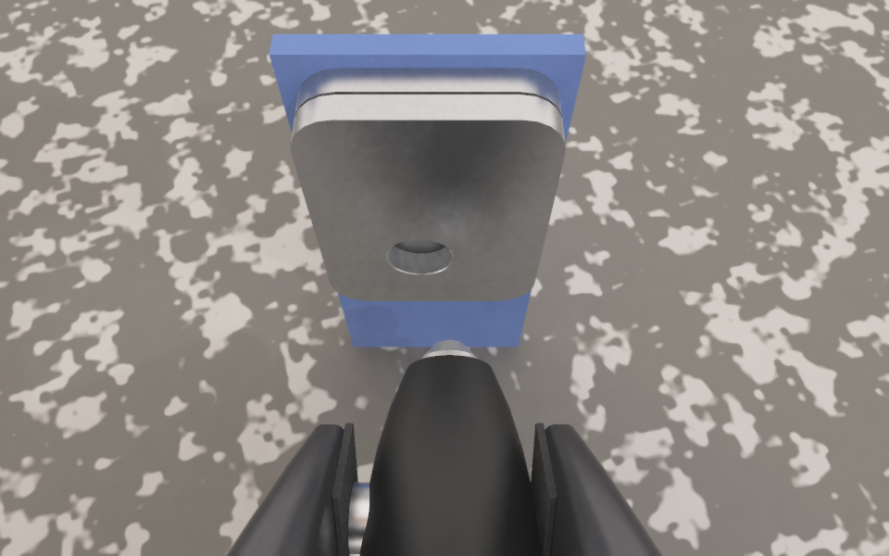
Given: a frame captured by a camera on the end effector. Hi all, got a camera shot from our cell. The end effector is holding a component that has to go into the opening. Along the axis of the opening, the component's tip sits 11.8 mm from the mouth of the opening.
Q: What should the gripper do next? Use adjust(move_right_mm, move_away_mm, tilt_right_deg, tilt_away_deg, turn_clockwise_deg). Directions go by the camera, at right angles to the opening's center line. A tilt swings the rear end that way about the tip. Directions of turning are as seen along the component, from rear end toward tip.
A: adjust(-5.7, -13.3, 0, 0, 0)
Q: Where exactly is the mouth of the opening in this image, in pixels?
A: x=419, y=258
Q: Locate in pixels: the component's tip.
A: x=449, y=346
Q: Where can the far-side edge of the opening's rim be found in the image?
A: x=420, y=274
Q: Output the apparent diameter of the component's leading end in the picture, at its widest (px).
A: 31
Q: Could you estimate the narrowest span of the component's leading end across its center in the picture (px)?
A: 13
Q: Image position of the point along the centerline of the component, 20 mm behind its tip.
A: x=449, y=449
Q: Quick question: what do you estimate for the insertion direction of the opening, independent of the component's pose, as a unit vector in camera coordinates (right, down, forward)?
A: [0.00, -0.87, 0.50]
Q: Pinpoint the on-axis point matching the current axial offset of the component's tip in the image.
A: x=418, y=315
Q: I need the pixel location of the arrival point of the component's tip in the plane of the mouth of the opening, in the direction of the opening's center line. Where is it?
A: x=449, y=292
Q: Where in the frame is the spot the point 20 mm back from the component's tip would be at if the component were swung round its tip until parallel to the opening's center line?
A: x=449, y=449
